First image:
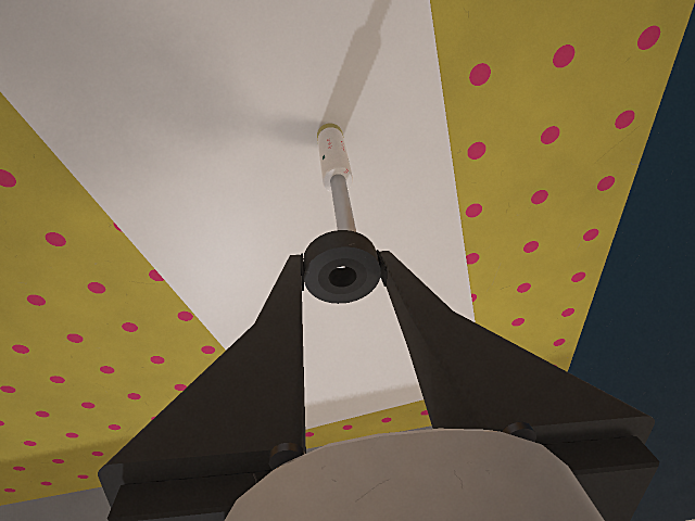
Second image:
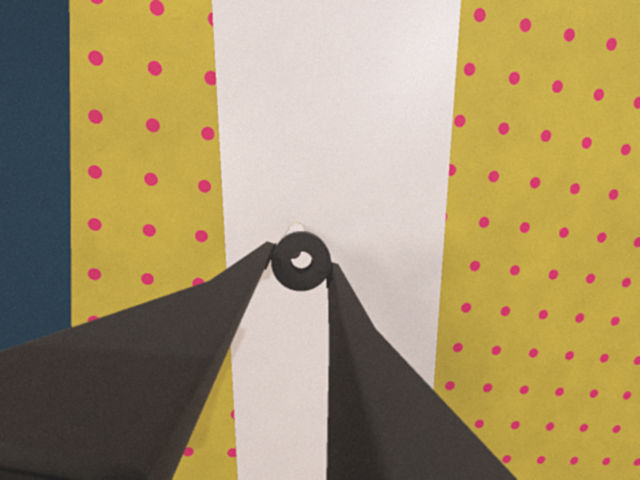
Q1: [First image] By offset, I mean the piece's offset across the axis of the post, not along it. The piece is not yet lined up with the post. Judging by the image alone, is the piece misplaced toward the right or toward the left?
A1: Toward the left
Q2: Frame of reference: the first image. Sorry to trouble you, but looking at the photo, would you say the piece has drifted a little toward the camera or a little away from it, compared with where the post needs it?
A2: toward
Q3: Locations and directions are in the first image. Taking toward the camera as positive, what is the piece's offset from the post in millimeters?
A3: 3 mm
